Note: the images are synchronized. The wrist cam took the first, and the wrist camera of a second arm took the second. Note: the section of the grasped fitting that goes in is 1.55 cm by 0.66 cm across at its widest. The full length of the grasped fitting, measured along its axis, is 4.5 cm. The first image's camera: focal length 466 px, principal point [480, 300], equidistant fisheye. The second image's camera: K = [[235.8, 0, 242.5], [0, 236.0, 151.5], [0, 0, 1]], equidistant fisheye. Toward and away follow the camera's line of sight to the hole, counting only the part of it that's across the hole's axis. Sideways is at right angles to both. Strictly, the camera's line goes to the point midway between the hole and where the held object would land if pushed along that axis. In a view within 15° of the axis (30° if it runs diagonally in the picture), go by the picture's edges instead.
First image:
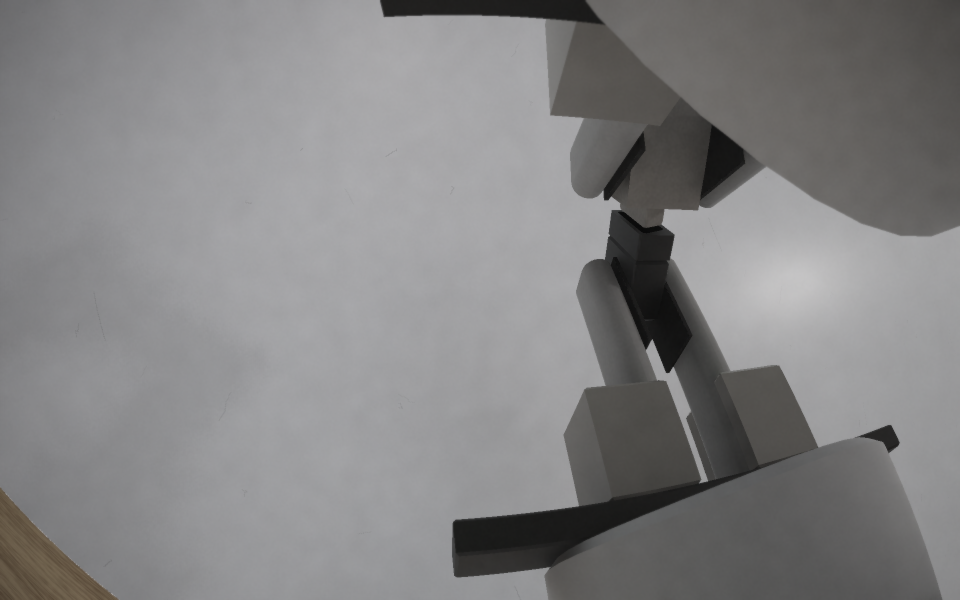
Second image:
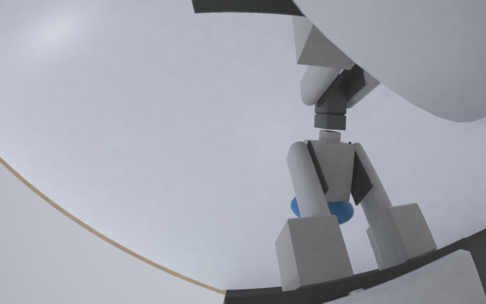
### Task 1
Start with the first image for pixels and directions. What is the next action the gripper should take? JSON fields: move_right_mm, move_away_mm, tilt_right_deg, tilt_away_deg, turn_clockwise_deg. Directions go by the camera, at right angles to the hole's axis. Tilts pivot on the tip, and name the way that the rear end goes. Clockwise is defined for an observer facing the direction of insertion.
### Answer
{"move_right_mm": 0.0, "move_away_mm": 0.0, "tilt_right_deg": 0, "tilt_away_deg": 0, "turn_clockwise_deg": 0}
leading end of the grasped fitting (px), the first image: [642, 217]
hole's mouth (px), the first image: [641, 221]
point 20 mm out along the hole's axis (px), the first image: [652, 143]
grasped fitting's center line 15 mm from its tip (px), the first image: [650, 159]
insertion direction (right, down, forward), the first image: [-0.02, 0.88, 0.48]
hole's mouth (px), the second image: [328, 128]
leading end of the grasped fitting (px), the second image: [328, 130]
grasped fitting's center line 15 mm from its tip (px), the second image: [326, 162]
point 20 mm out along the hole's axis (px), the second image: [326, 170]
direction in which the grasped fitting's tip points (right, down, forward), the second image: [0.02, -0.99, -0.15]
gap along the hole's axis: 1.1 mm
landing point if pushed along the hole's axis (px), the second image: [328, 128]
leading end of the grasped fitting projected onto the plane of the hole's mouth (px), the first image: [641, 221]
